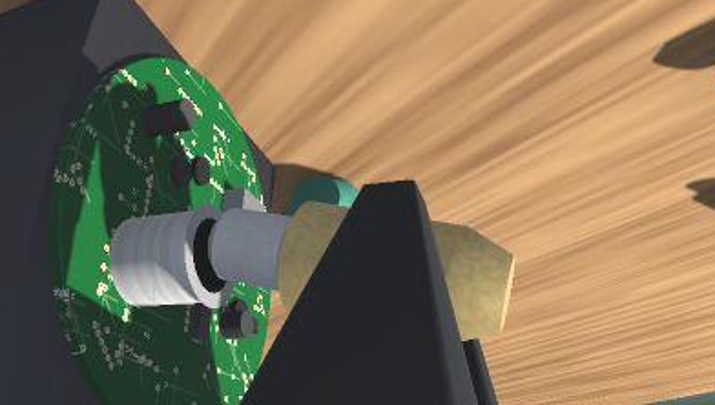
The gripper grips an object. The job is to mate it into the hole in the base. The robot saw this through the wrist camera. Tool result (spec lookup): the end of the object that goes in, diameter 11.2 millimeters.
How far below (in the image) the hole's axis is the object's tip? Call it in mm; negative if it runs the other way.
-2.0
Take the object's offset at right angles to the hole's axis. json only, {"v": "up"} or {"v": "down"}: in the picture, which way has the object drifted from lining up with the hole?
{"v": "up"}
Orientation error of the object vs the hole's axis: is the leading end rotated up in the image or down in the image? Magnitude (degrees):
up, 13.9°
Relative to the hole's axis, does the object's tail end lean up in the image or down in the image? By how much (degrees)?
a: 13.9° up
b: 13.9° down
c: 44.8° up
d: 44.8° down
b
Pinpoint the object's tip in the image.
[220, 241]
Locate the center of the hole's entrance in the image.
[212, 255]
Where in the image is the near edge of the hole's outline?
[192, 257]
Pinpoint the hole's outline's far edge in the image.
[229, 253]
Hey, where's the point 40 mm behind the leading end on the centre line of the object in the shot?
[477, 289]
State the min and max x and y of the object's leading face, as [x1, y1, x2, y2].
[207, 216, 233, 266]
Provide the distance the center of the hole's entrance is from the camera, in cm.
10.3 cm
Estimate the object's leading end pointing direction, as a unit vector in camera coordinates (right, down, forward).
[-0.96, -0.17, 0.20]
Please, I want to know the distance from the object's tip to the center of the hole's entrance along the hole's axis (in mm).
2.0 mm
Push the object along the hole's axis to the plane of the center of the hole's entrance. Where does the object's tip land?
[209, 243]
